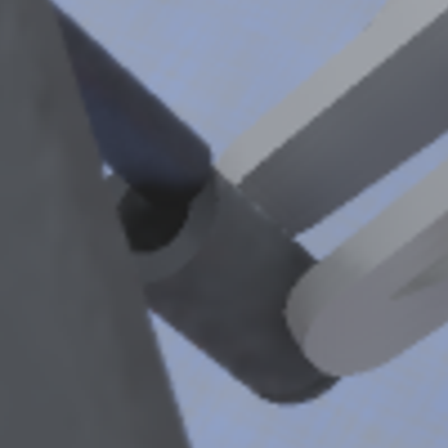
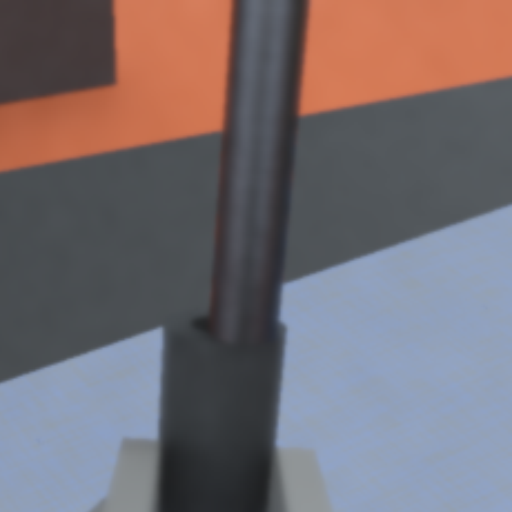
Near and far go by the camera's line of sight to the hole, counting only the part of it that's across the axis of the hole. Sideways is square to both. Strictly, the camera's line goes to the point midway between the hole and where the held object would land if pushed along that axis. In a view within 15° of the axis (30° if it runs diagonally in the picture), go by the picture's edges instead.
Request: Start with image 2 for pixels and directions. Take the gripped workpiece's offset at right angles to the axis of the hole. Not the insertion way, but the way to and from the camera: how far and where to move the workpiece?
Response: 3.3 mm farther from the camera

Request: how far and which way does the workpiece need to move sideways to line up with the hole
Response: 1.7 mm left

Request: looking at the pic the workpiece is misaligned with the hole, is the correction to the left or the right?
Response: to the left

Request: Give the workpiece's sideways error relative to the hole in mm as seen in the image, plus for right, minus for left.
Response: +1.7 mm
